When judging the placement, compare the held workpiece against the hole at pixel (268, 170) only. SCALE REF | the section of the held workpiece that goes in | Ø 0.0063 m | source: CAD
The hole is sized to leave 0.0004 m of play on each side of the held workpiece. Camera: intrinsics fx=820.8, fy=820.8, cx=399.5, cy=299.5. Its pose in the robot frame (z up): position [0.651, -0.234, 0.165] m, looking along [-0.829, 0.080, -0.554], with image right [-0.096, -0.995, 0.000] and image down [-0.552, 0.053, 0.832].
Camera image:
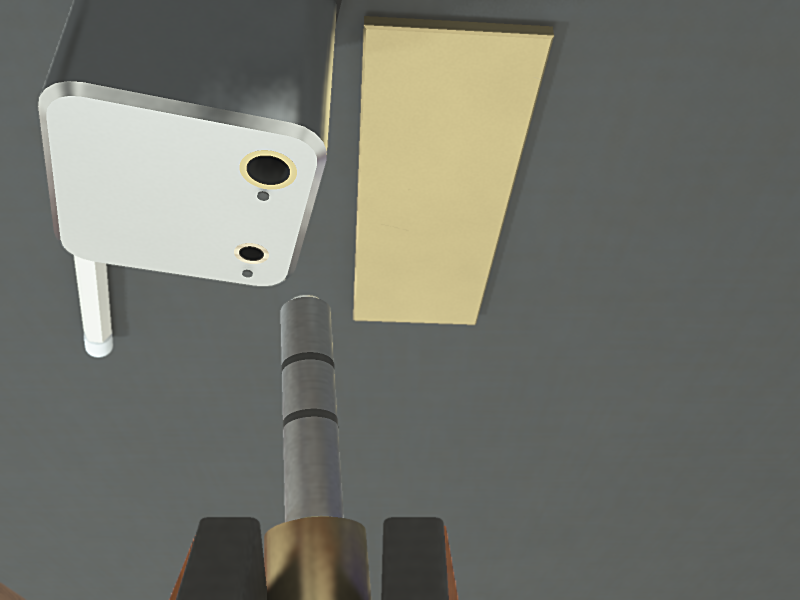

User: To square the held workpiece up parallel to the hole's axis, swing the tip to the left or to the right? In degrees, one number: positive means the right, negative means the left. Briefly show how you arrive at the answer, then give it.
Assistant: Tip at [305, 305]
30 mm back along its center line: [315, 535]
If it were straight, that would be at [287, 538]
The difference has a component of 26.9 px to the right
At about 9.35 px/mm, that's 26.9 / 9.35 = 2.9 mm
Its back end leans asin(2.9 / 30) = 6° that way, so its tip points to the left
Answer: 6
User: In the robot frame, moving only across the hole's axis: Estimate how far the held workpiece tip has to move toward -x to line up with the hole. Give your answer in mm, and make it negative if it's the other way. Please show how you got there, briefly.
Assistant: Move to the right ≈ -7.1 mm, along [-0.27, -0.96, 0.00]
Move away from the viewer ≈ 12.9 mm, along [-0.96, 0.27, 0.00]
x: -7.1 × -0.27 + 12.9 × -0.96 = -10.5 mm
Answer: 10.5
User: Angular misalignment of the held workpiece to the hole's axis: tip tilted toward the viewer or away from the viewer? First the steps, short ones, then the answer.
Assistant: If it were straight, the held workpiece would be seen about 57° from end-on
It's seen about 55° from end-on
Its back end leans 57 - 55 = 2° toward the viewer, so its tip points away from the viewer
Answer: away
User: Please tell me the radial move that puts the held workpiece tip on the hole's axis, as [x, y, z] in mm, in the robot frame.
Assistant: [-10.5, 10.3, 0.0]
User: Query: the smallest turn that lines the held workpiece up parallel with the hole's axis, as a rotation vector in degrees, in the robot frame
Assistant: [-6, 0, 0]
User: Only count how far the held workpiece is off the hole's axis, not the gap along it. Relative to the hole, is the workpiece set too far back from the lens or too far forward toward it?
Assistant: Too far forward toward the lens, 12.9 mm.
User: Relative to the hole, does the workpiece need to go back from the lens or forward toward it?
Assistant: Back from the lens, 12.9 mm.
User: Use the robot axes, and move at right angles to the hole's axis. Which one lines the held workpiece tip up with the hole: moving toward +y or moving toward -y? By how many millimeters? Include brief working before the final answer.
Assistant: Move to the right ≈ -7.1 mm, along [-0.27, -0.96, 0.00]
Move away from the viewer ≈ 12.9 mm, along [-0.96, 0.27, 0.00]
y: -7.1 × -0.96 + 12.9 × 0.27 = 10.3 mm
Answer: 10.3 mm +y
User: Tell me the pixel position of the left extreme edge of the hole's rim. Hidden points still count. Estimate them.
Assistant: [246, 167]
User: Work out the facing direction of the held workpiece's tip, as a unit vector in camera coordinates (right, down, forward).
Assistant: [-0.10, -0.82, 0.57]
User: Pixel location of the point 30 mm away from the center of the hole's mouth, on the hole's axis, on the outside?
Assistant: [249, 327]
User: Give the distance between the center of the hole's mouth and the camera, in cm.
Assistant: 13.6 cm
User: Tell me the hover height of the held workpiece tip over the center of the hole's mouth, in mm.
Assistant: 33.7
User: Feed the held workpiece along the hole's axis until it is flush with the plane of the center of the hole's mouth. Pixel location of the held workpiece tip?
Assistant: [319, 118]
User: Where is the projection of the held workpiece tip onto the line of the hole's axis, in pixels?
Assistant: [246, 350]
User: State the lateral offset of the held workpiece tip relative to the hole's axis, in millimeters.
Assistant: 14.7
